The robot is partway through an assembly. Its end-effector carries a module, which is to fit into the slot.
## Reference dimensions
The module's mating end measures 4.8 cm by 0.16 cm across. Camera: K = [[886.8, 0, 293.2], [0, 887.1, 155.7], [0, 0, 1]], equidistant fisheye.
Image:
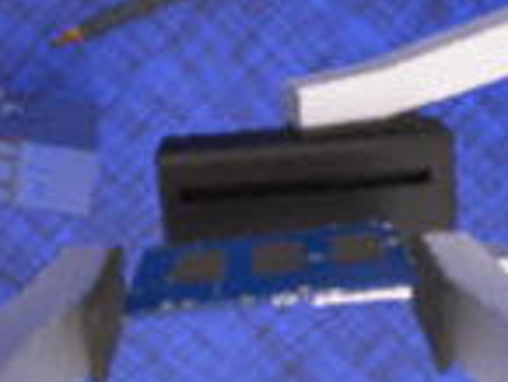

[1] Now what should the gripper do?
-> Roll the module 2.9 deg clockwise, as seen from its rear end. Move the module 9 mm to the right and 8 mm nearer to the camera. Then slide it straight in.

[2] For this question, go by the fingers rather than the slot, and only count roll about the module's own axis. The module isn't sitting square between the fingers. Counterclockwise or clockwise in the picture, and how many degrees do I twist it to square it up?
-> Clockwise, 5.2°

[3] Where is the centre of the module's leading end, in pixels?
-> [266, 236]

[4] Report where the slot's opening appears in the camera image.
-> [306, 185]

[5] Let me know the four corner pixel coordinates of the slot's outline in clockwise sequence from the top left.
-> [177, 187], [431, 168], [431, 184], [179, 203]

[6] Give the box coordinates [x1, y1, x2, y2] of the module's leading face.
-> [147, 217, 387, 254]

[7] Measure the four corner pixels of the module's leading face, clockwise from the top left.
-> [147, 246], [386, 217], [387, 225], [148, 254]

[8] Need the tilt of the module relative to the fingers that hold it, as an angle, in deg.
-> 0.0 deg

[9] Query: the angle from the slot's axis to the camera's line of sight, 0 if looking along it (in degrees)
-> 16.3 deg

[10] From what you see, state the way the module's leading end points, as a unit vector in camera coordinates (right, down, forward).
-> [-0.04, -0.22, 0.97]

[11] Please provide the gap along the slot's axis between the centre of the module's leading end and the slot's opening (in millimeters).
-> 2 mm

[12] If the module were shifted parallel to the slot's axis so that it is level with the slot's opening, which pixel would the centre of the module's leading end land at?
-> [266, 232]

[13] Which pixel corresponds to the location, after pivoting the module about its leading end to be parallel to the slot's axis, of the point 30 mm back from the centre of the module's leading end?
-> [271, 296]
